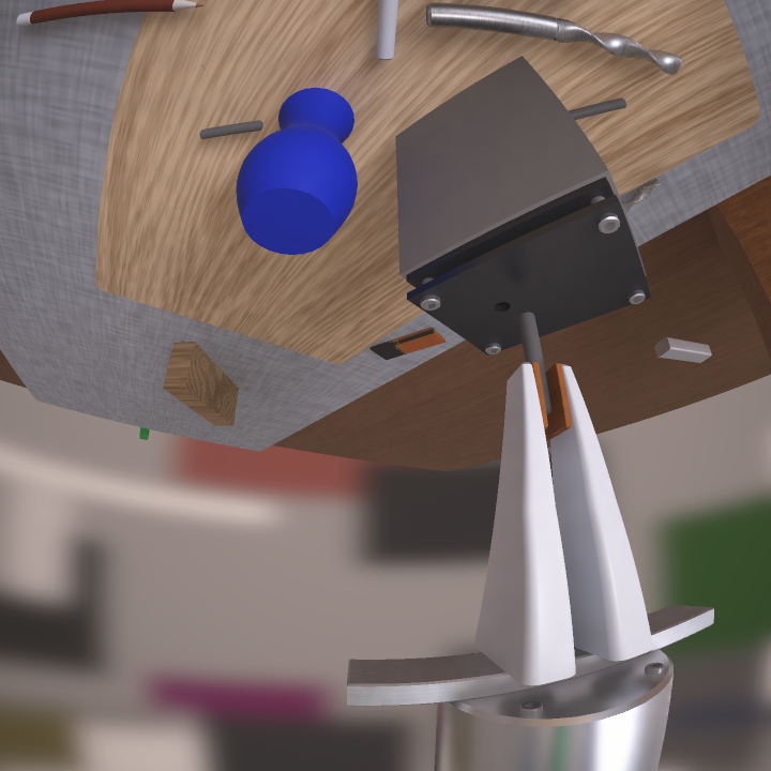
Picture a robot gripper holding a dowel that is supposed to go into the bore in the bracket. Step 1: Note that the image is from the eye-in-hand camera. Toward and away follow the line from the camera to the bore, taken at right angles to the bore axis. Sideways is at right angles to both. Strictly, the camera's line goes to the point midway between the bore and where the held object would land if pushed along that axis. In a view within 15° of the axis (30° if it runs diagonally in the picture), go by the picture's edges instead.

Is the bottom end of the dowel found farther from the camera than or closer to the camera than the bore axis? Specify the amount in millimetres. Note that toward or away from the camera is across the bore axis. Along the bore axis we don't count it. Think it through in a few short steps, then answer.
Leading end at (525, 314), bore at (502, 307)
Gap along the axis ≈ 7.8 mm
Pushed straight in, it lands at (521, 295)
Its miss has a component of 8.1 px closer to the camera
Scale that way ≈ 1.62 px/mm
Offset = 8.1 / 1.62 = 5.0 mm
So: Closer, 5.0 mm
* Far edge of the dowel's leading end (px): (526, 317)
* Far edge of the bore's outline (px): (503, 311)
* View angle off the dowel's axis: 58°
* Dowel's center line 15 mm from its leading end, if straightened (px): (533, 355)
